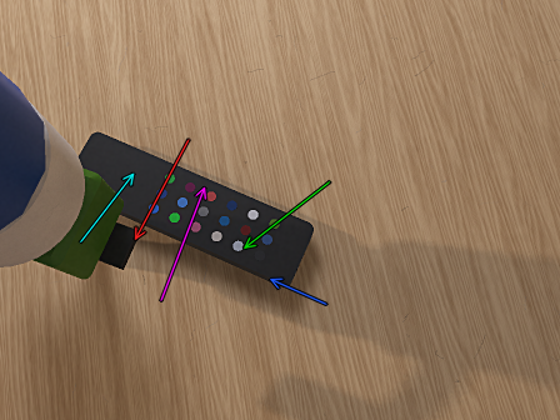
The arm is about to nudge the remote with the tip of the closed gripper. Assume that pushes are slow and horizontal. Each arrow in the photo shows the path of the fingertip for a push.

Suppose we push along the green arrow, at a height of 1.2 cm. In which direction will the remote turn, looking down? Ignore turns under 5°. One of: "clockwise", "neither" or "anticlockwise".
clockwise
